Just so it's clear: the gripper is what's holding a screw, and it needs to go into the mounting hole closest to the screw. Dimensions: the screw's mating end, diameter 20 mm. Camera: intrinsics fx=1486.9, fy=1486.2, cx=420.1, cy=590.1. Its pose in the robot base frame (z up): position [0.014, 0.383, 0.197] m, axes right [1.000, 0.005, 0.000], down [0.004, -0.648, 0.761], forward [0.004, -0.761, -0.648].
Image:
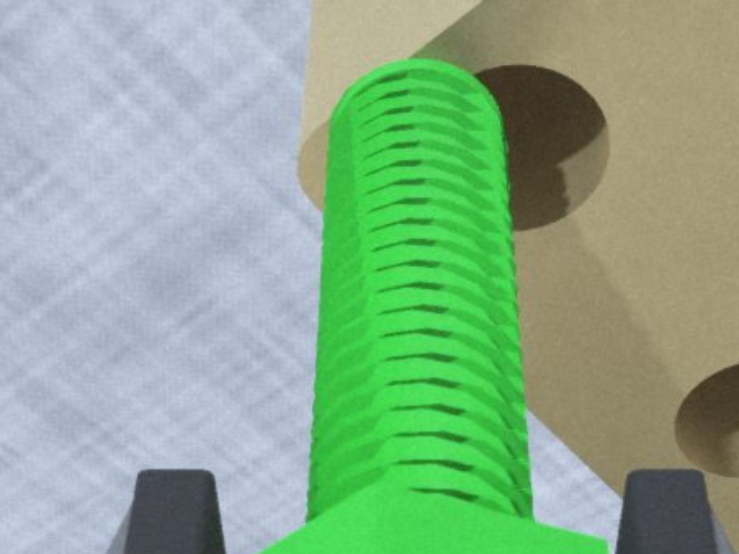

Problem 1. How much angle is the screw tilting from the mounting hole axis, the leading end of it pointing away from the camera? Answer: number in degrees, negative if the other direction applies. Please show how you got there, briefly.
If it were straight, the screw would be seen about 33° from end-on
It's seen about 32° from end-on
Its rear end leans 33 - 32 = 1° closer to the camera, so its leading end points farther from the camera
Final answer: 1
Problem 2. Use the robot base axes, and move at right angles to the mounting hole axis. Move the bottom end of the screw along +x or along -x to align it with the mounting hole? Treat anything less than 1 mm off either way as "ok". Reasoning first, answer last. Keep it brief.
Move right ≈ 10.7 mm, along [1.00, 0.06, 0.00]
Move farther from the camera ≈ 2.8 mm, along [0.06, -1.00, 0.00]
x: 10.7 × 1.0 + 2.8 × 0.06 = 10.9 mm
Final answer: +x
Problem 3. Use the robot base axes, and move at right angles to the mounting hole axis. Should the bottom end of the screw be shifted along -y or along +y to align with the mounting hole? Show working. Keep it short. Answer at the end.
Move right ≈ 10.7 mm, along [1.00, 0.06, 0.00]
Move farther from the camera ≈ 2.8 mm, along [0.06, -1.00, 0.00]
y: 10.7 × 0.06 + 2.8 × -1.0 = -2.2 mm
Final answer: -y
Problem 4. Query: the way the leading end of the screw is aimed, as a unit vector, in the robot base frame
[0.00, 0.00, -1.00]
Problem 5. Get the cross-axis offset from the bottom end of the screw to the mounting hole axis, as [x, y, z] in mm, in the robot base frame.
[10.8, -2.2, 0.0]
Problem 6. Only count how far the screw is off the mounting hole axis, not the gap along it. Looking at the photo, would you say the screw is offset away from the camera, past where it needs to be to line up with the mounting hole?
No
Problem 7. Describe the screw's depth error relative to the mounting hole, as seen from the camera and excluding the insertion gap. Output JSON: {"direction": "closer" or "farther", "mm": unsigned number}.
{"direction": "closer", "mm": 2.8}
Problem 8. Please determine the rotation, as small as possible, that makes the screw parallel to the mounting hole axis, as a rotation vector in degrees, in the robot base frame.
[0, 0, 0]
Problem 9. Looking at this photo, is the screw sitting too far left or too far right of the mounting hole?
It's sitting too far left.
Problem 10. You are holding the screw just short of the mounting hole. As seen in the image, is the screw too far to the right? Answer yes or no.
No
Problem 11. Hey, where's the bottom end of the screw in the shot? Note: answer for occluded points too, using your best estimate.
(417,135)
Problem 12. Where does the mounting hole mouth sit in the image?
(514,152)
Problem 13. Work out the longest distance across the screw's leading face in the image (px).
163 px
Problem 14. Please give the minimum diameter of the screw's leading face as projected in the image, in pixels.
143 px
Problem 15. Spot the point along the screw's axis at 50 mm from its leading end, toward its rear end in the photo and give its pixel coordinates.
(419,450)
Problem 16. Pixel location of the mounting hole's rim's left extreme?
(418,156)
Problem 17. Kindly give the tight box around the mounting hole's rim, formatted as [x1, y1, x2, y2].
[418, 64, 610, 231]
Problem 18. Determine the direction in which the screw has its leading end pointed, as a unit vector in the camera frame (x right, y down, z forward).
[0.00, -0.76, 0.65]
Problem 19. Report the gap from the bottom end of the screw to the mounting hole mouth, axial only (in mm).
0.2 mm
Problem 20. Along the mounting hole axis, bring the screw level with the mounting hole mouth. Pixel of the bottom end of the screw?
(417,134)
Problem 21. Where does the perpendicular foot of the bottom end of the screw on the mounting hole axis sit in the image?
(514,153)
